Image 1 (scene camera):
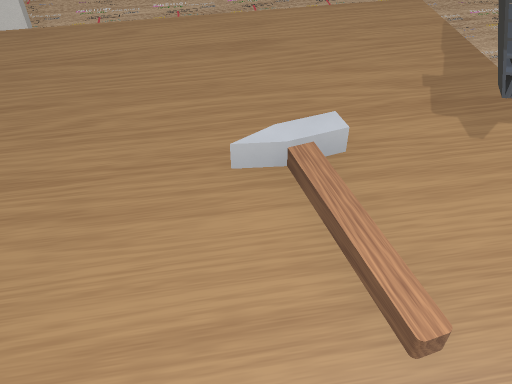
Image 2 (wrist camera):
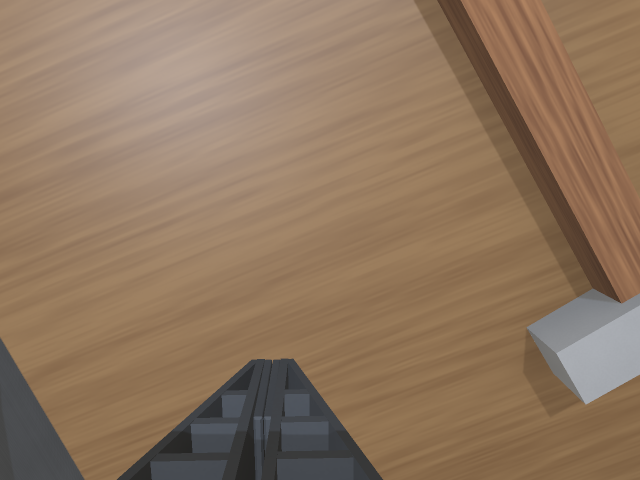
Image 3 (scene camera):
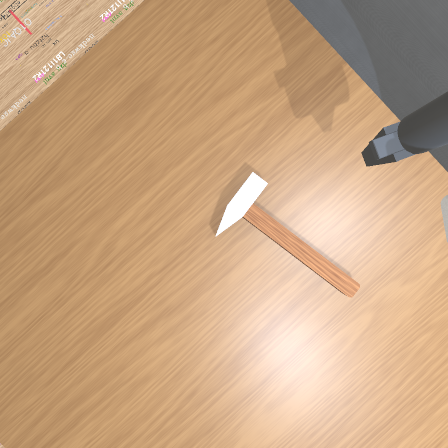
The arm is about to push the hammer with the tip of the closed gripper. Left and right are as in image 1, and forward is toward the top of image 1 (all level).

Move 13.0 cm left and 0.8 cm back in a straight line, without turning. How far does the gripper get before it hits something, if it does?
All the way
